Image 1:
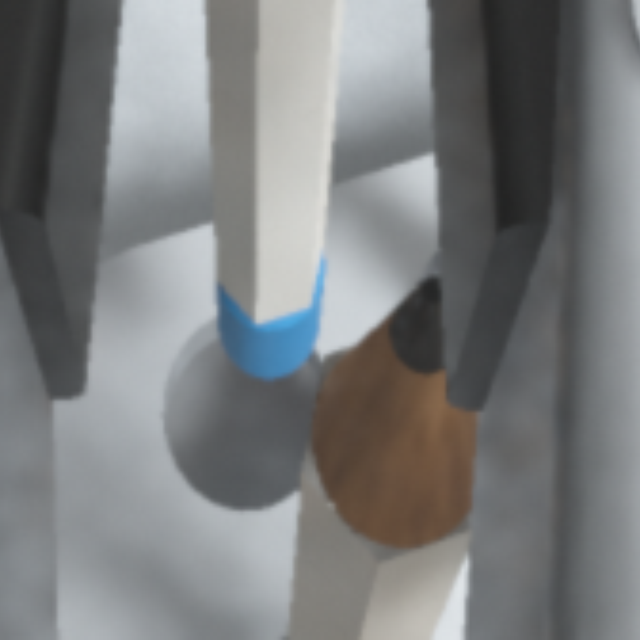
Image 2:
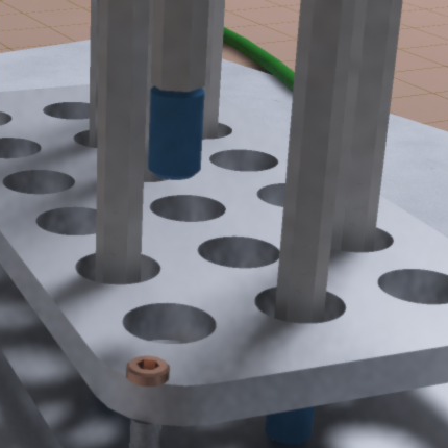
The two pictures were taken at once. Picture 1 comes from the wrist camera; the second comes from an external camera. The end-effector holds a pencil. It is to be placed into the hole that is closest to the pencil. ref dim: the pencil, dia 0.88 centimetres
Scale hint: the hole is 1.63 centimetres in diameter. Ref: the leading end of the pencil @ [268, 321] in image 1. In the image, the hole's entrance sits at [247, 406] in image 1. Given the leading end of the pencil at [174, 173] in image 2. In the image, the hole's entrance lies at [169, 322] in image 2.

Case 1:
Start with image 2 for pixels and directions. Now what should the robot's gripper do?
It's lined up and straight, so slide it straight in.
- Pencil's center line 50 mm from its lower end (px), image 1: [274, 82]
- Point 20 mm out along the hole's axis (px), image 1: [247, 344]
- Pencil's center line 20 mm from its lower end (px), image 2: [179, 53]
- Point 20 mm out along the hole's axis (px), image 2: [174, 214]
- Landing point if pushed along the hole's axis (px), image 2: [167, 318]
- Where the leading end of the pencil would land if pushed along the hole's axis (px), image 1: [266, 405]
